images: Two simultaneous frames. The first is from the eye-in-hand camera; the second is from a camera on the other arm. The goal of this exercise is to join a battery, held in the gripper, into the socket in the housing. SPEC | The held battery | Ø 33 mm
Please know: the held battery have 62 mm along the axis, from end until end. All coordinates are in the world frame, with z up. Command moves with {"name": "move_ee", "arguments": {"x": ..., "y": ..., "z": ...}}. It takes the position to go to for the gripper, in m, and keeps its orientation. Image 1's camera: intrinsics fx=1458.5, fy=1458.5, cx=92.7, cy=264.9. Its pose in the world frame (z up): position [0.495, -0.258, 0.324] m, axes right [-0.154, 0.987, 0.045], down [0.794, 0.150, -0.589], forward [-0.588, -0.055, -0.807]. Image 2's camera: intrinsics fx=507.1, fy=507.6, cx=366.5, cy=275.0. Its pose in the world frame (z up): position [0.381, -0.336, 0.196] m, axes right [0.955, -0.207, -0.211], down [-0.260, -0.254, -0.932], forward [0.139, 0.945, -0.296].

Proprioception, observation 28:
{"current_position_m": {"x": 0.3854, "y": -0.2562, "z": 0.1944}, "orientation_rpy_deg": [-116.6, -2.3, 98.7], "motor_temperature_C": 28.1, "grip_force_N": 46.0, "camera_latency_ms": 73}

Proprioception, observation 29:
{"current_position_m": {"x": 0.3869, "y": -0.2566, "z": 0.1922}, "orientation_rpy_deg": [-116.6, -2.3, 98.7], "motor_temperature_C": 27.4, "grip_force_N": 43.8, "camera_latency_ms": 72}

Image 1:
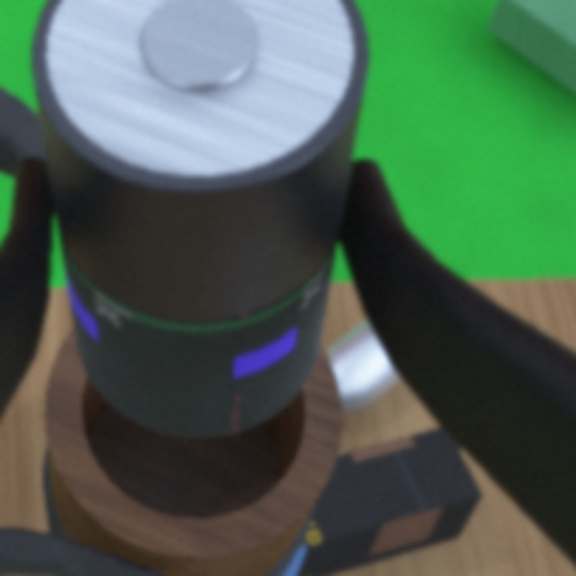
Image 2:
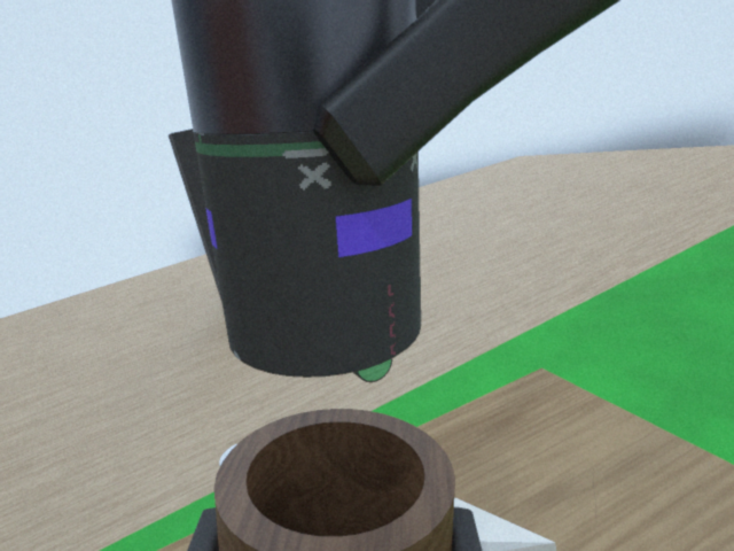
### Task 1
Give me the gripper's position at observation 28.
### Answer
{"x": 0.3854, "y": -0.2562, "z": 0.1944}
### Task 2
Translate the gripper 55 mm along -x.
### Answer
{"name": "move_ee", "arguments": {"x": 0.3319, "y": -0.2566, "z": 0.1922}}
